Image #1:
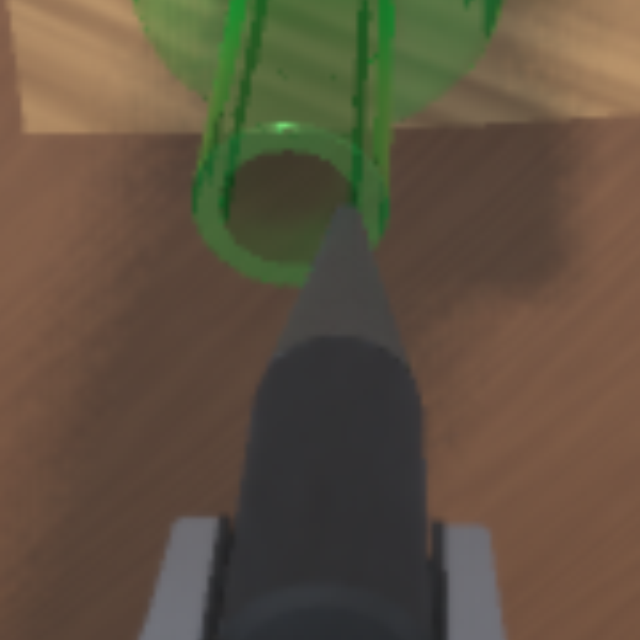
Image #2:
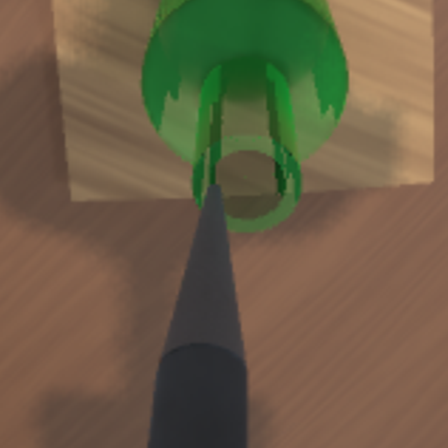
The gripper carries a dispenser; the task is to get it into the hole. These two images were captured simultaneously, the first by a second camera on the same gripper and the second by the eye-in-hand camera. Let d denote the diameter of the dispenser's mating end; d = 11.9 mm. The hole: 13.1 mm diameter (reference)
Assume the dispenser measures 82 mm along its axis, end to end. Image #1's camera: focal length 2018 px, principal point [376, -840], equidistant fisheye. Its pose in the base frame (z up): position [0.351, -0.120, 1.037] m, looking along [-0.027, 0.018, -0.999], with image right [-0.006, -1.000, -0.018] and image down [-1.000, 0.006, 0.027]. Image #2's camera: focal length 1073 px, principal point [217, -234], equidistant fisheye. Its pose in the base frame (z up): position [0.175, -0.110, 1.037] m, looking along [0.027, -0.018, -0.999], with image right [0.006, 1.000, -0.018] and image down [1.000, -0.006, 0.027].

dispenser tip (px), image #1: [347, 215]
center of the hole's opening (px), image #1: [289, 208]
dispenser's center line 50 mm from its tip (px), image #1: [335, 444]
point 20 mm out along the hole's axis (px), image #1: [276, 325]
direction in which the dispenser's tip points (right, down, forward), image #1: [0.00, 0.18, 0.98]
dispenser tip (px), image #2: [214, 189]
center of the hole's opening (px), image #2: [247, 185]
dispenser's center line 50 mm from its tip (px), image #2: [200, 408]
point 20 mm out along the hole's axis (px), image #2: [248, 237]
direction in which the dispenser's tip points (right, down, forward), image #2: [0.03, -0.23, 0.97]
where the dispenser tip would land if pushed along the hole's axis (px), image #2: [214, 185]
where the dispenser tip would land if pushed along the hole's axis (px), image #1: [348, 208]

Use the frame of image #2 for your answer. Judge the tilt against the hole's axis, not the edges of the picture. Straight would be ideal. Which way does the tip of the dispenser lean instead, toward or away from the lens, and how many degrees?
Toward the lens, 12°
